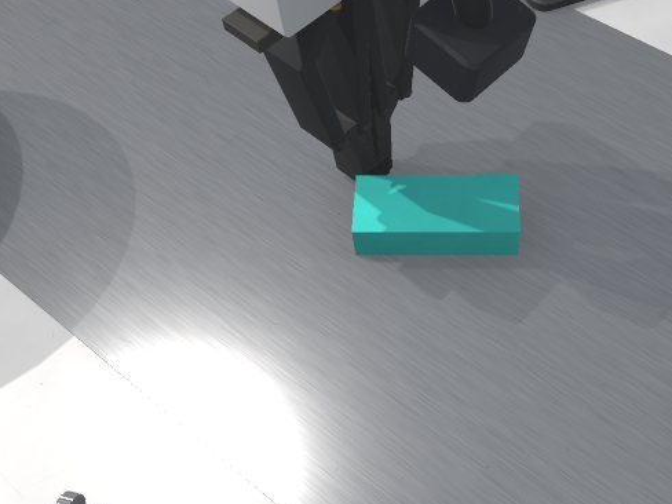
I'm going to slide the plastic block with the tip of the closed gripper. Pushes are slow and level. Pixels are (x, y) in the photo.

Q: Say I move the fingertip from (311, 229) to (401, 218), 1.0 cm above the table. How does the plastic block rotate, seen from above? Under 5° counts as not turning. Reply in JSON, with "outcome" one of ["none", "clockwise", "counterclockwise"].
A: {"outcome": "none"}
